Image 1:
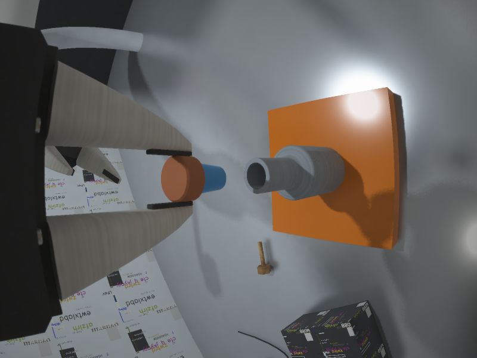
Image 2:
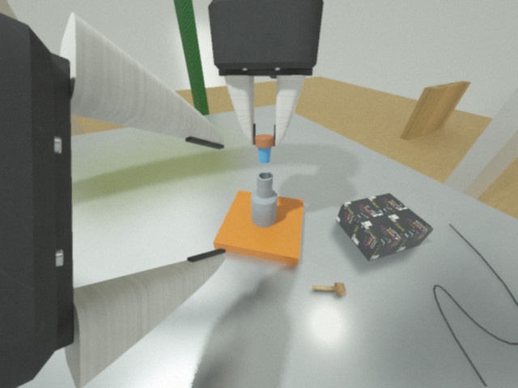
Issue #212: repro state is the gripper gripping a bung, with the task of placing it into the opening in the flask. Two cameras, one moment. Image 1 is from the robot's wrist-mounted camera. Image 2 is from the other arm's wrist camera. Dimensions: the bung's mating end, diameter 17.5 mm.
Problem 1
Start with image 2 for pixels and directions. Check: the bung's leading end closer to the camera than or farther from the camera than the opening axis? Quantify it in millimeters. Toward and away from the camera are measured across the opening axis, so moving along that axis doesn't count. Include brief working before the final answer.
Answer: Image 2: leading end at (264, 161), opening at (264, 175)
Image 1: leading end at (217, 178), opening at (255, 175)
Let g be the gap along the axis, d the offset away from image 2's camera, and s the offset to the right in image 2
s ≈ -1.4 mm
In image 2 it looks 19.5 mm out along the axis: 0.83 g + 0.56 d = 19.5
In image 1 it looks 23.6 mm out along the axis: 0.7 g - 0.7 d - 0.09 s = 23.6
Solving: g = 27.5 mm, d = -6.0 mm
So: 6.0 mm closer
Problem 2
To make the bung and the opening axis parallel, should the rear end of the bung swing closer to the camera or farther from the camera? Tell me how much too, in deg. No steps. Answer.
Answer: 11° closer
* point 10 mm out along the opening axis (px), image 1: (244, 176)
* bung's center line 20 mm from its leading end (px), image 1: (192, 178)
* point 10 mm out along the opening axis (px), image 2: (265, 170)
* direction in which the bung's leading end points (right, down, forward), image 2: [0.00, 0.87, 0.50]
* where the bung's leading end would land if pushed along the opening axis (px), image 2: (263, 177)
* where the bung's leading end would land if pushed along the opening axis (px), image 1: (249, 175)
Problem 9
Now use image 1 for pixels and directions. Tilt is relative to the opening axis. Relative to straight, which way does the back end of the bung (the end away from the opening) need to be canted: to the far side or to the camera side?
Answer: Far side
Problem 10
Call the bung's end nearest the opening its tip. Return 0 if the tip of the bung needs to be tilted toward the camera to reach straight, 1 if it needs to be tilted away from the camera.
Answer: 0
